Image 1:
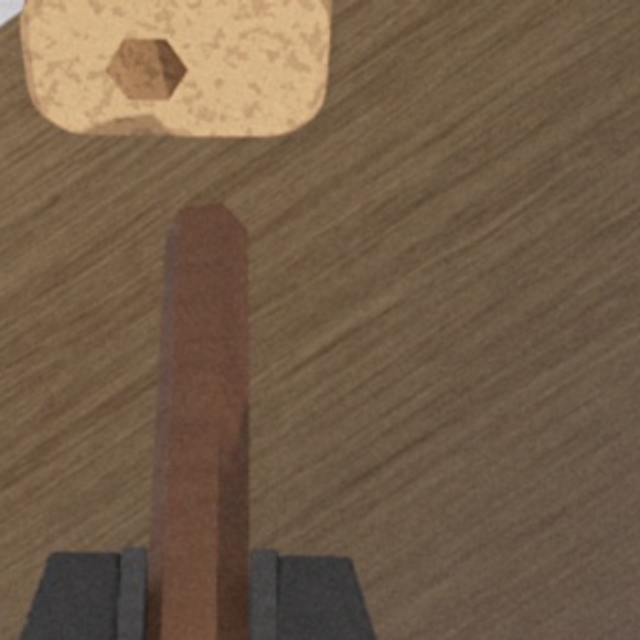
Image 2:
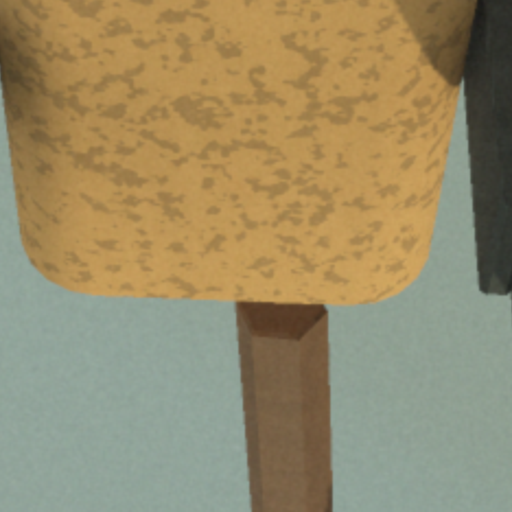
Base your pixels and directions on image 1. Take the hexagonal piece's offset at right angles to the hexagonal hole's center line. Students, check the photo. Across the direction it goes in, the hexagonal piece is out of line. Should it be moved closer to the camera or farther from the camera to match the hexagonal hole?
Closer

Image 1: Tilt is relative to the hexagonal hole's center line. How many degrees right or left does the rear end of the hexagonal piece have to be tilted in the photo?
3° left.

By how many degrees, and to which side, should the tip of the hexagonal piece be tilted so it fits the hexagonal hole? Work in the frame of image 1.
3° to the right

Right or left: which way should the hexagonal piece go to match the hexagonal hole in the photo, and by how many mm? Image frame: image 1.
Left, 8.8 mm

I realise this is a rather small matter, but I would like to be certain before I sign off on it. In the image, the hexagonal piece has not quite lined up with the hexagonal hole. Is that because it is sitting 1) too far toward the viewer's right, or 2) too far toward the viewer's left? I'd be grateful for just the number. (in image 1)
1

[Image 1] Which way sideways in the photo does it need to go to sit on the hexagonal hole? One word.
left

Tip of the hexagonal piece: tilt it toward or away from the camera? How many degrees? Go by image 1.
Toward, 9°

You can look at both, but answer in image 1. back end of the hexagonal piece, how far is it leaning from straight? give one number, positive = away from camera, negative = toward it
-9°

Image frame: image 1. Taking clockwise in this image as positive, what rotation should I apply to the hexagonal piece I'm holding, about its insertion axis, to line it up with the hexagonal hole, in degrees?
+8°
